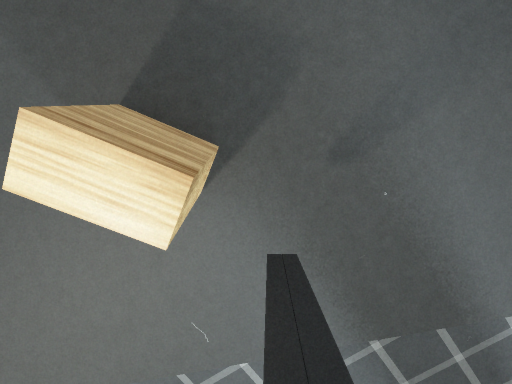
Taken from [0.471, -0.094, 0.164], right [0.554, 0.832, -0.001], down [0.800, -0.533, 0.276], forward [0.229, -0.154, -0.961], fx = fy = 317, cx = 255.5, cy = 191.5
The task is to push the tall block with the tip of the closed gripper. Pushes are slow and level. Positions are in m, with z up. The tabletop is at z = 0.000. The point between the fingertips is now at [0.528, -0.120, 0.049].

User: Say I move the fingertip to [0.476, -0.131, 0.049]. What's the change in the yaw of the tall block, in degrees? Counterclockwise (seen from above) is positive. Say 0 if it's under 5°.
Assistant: 15

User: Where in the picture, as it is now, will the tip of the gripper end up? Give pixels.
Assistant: [182, 171]

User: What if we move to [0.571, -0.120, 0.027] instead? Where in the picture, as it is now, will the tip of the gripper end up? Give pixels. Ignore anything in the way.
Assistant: [324, 303]

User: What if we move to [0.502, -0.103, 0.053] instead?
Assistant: [282, 189]

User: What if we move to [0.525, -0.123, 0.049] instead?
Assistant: [271, 258]

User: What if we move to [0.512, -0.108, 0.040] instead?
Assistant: [283, 207]
